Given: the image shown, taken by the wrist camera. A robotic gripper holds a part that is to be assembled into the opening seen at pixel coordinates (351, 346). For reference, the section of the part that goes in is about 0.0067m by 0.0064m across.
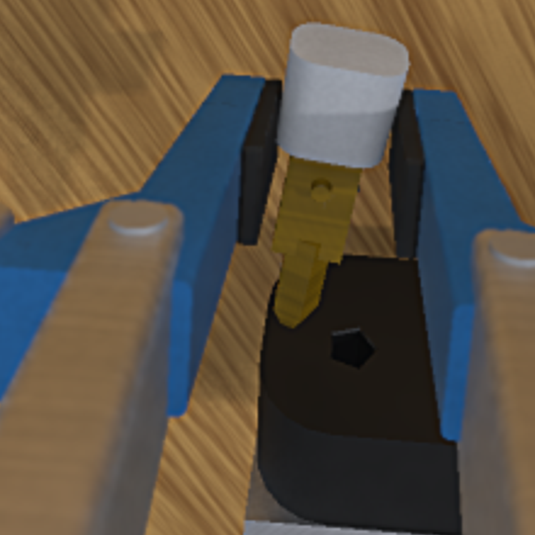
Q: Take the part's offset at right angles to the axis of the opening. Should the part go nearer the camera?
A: No
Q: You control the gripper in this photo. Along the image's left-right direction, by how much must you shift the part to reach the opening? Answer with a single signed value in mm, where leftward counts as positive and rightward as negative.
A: -9.7 mm
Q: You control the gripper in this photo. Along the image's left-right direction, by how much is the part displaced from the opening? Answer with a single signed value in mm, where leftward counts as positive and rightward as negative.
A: +9.7 mm
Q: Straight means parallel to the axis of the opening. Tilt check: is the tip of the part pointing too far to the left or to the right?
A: left
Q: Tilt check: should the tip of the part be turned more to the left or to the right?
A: right
